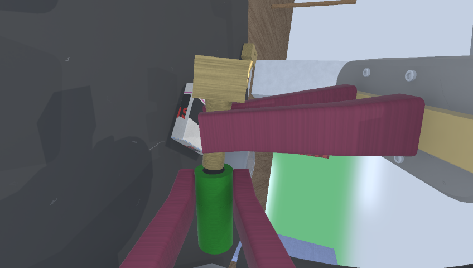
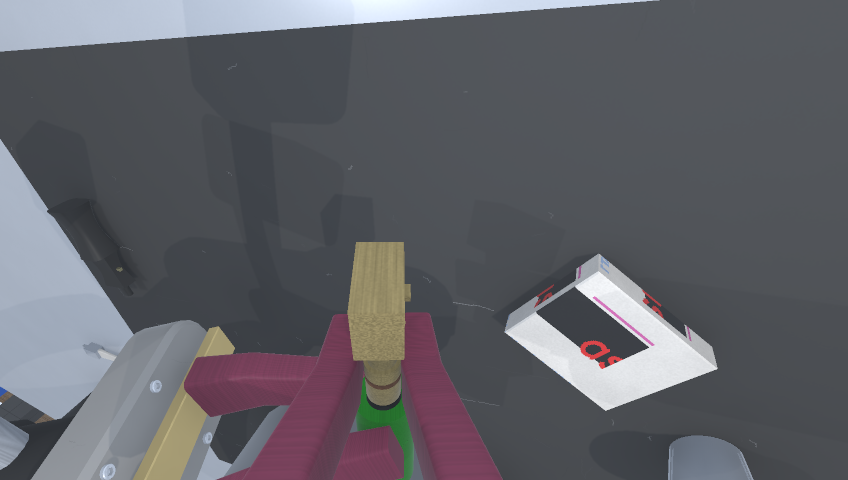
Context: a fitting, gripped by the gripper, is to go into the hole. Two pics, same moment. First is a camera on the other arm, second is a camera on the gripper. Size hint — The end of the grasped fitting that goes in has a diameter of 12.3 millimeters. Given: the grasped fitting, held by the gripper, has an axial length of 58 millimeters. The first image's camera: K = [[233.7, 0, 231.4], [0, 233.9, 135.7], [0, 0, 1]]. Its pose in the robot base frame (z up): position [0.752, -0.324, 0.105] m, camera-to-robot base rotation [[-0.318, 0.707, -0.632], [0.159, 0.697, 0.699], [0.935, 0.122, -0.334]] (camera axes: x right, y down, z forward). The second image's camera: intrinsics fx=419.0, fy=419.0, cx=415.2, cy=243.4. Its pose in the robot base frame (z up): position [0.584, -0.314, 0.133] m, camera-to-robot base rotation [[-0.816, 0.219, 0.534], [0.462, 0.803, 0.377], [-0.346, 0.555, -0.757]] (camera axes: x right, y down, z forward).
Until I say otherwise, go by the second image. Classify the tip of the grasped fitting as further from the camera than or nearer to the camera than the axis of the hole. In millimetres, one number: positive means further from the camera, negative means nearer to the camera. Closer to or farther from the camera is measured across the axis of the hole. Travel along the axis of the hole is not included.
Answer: 0.3
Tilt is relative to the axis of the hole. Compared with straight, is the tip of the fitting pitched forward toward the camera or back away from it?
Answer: The tip is pitched back away from the camera.
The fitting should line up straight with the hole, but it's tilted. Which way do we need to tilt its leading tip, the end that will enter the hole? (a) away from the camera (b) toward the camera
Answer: b
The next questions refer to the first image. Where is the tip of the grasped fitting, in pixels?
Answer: (213,165)
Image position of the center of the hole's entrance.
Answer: (213,169)
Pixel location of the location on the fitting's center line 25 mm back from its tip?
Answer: (216,122)
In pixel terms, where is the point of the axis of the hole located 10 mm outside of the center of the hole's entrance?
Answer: (213,153)
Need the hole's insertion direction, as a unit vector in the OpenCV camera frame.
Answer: [0.00, 0.96, 0.29]
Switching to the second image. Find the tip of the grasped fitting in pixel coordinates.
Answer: (383,389)
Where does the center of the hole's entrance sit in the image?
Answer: (384,394)
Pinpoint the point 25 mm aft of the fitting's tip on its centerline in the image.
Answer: (381,348)
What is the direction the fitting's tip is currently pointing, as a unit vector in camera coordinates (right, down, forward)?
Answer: [-0.03, 0.75, 0.66]
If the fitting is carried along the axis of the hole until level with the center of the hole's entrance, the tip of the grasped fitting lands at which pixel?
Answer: (383,394)
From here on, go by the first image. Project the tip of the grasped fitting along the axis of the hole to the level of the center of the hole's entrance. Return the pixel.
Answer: (213,169)
